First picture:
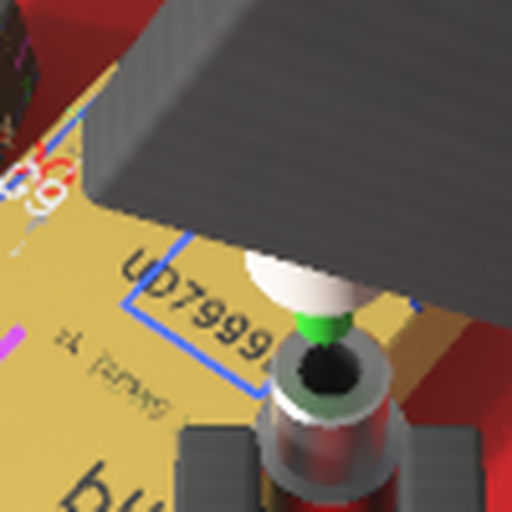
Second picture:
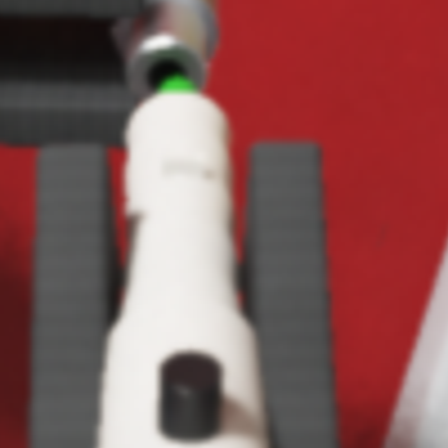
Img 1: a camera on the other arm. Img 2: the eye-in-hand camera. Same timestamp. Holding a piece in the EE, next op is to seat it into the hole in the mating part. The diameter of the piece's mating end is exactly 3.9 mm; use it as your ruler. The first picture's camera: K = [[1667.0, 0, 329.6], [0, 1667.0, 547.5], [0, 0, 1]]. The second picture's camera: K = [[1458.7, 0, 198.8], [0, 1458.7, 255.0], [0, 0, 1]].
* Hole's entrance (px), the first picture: x=330, y=369
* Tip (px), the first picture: x=325, y=320
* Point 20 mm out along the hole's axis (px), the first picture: x=330, y=198
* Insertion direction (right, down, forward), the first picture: [0.00, 0.40, 0.92]
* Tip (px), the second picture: x=178, y=95
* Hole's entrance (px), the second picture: x=167, y=77
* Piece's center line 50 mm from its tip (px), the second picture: x=184, y=422
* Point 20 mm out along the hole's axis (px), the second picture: x=167, y=177
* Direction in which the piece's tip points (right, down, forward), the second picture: [-0.02, -0.57, 0.82]
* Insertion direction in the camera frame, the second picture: [-0.02, -0.57, 0.82]
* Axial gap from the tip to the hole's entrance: 4.6 mm
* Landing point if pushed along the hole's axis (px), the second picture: x=178, y=74
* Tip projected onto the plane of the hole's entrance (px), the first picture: x=325, y=355
